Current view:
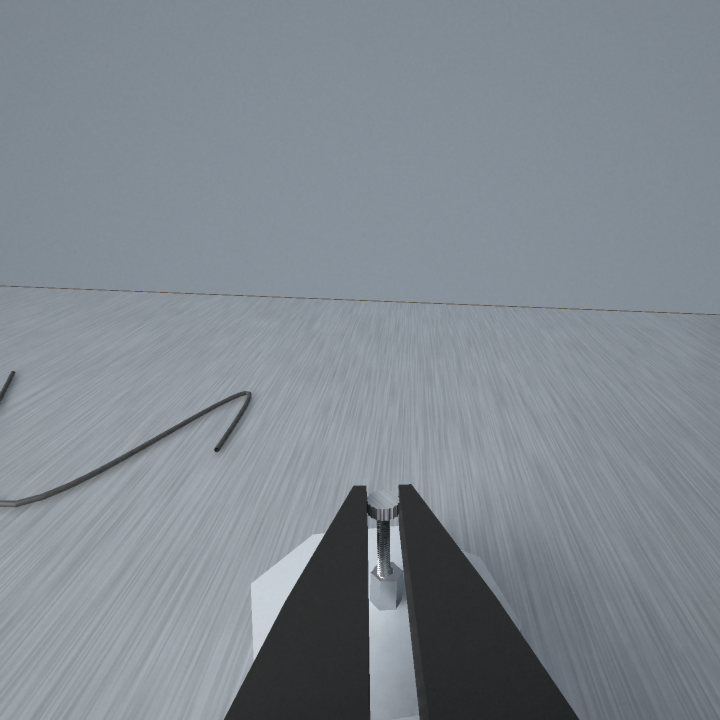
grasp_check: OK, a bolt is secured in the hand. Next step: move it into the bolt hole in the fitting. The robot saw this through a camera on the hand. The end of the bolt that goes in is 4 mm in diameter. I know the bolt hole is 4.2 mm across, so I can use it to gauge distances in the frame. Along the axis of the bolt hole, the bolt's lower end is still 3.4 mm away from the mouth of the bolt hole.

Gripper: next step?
Swing the bolt's top 2.3° to the right and 2.7° away from the viewer, pivoting on its tip. Move the bolt 1 mm to the right and 6 mm away from the viewer. Then guide it straight in.

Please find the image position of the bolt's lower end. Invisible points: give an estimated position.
[383, 574]

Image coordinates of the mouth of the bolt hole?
[387, 570]

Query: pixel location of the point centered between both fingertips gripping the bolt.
[382, 505]

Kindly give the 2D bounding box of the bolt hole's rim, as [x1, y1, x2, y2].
[380, 566, 393, 575]

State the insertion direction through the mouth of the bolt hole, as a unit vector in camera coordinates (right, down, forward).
[-0.02, 0.95, 0.32]

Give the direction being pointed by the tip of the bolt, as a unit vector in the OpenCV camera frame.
[0.02, 0.93, 0.36]

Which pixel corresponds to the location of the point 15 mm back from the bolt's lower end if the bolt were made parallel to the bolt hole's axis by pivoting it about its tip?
[385, 531]

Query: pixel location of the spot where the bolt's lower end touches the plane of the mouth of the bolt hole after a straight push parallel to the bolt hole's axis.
[383, 583]

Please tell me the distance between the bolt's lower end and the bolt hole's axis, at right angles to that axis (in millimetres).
6 mm
